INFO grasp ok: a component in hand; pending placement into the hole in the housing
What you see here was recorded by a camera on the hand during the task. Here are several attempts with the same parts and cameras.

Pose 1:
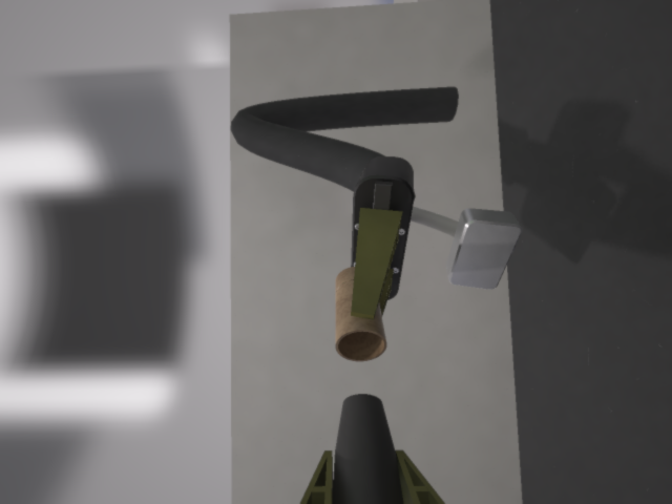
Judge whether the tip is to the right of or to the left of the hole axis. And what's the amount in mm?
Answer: 1.6 mm left

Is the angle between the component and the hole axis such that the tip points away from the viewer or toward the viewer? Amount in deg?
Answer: 0 degrees

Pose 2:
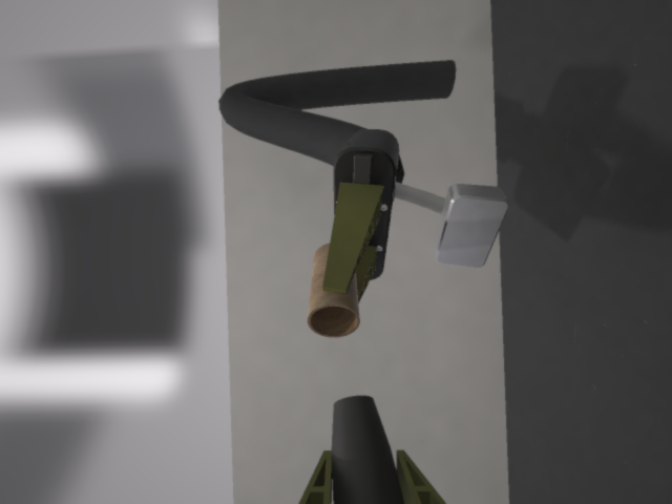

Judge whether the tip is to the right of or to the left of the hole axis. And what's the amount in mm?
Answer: 7.7 mm right

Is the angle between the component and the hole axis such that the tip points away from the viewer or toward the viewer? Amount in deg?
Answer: 7 degrees toward
